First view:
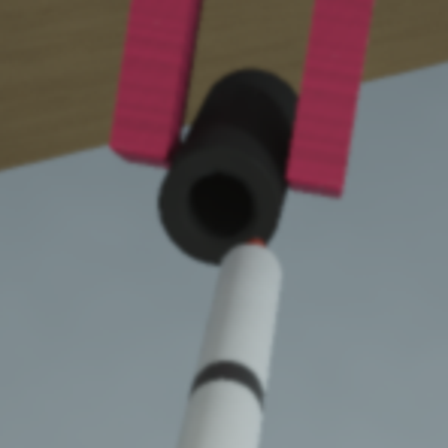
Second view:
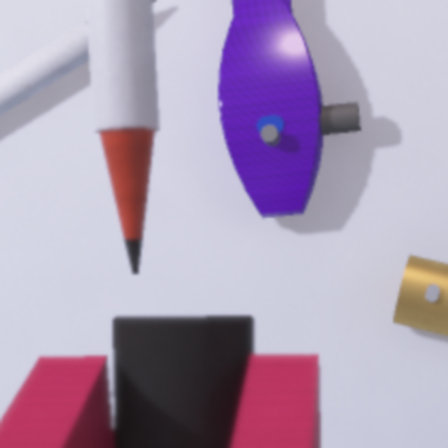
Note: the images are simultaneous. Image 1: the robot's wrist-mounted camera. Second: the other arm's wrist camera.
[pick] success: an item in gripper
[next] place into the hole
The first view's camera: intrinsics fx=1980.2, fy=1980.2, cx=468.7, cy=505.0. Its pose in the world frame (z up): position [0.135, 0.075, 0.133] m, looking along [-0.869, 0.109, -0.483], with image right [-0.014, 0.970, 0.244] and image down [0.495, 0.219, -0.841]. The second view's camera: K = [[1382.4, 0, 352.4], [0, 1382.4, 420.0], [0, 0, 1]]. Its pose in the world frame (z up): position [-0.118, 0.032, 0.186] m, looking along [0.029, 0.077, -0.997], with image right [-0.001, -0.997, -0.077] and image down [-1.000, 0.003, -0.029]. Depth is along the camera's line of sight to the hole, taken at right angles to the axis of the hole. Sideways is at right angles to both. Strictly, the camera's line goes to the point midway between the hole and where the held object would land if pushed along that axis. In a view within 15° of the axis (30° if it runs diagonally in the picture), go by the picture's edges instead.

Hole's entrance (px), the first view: (218, 207)
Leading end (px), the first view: (257, 239)
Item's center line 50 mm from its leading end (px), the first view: (232, 367)
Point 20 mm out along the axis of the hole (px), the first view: (201, 253)
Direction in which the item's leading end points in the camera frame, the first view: [-0.05, -0.39, 0.92]
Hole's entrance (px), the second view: (183, 315)
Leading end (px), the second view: (135, 274)
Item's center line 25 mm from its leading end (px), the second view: (122, 46)
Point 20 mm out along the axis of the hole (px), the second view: (180, 132)
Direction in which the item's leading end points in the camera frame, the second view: [0.04, 0.99, 0.10]
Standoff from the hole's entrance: 0.0046 m
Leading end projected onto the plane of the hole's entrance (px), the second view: (136, 316)
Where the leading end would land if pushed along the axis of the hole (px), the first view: (260, 228)

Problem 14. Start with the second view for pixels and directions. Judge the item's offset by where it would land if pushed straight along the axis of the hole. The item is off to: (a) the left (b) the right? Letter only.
a

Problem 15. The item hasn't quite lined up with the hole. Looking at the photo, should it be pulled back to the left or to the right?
It should be pulled back to the right.

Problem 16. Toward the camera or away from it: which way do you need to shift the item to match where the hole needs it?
Toward

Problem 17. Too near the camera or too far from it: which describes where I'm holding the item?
Too far from it.

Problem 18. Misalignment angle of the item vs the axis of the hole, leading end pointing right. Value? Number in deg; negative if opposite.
2

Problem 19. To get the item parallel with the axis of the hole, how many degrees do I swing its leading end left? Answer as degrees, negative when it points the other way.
2

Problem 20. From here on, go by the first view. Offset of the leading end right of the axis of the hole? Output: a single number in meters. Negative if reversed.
0.0058

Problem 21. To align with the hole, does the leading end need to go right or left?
Left

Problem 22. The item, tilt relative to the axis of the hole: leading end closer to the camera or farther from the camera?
Farther

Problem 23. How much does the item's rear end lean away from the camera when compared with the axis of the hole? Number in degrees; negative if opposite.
-2
